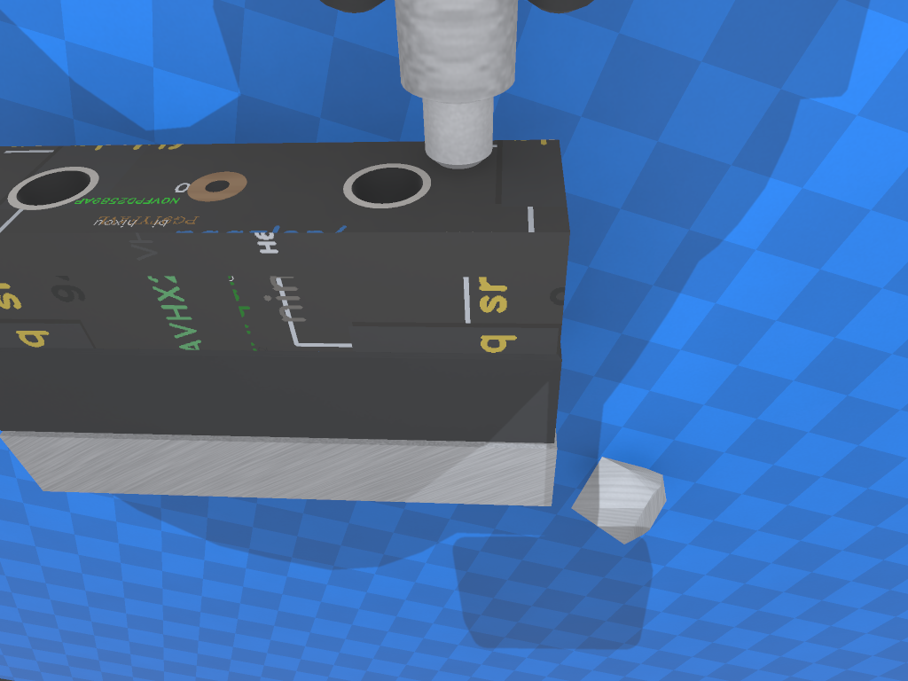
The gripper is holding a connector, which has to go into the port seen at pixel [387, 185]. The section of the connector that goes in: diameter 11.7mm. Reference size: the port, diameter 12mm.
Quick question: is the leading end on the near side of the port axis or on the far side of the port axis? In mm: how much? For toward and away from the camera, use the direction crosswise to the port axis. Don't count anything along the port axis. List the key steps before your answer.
Leading end at (458, 157), port at (387, 185)
Gap along the axis ≈ 0.3 mm
Pushed straight in, it lands at (459, 158)
Its miss has a component of 20.7 px to the far side
Scale that way ≈ 2.85 px/mm
Offset = 20.7 / 2.85 = 7.3 mm
Answer: far side, 7.3 mm

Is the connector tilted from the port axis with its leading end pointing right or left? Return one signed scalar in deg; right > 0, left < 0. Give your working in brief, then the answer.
Leading end at (458, 157)
20 mm back along its center line: (457, 39)
If it were straight, that would be at (454, 39)
The difference has a component of 2.9 px right
At about 6.44 px/mm, that's 2.9 / 6.44 = 0.5 mm
Its tail end leans asin(0.5 / 20) = 1° that way, so its leading end points left
Answer: -1

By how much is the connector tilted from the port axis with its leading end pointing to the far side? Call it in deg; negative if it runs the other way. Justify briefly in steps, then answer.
If it were straight, the connector would be seen about 63° from end-on
It's seen about 62° from end-on
Its tail end leans 63 - 62 = 1° to the near side, so its leading end points to the far side
Answer: +1

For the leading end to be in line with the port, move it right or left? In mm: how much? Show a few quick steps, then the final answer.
Leading end at (458, 157), port at (387, 185)
Gap along the axis ≈ 0.3 mm
Pushed straight in, it lands at (459, 158)
Its miss has a component of 73.6 px right
Scale that way ≈ 5.83 px/mm
Offset = 73.6 / 5.83 = 12.6 mm
Answer: left, 12.6 mm

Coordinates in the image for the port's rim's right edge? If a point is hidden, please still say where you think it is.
(423, 182)

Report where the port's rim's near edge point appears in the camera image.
(387, 203)

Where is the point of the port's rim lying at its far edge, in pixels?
(387, 167)

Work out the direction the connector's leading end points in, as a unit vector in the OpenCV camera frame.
[0.02, 0.73, 0.68]

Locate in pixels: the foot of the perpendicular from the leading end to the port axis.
(387, 183)

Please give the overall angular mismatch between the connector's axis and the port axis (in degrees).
2°
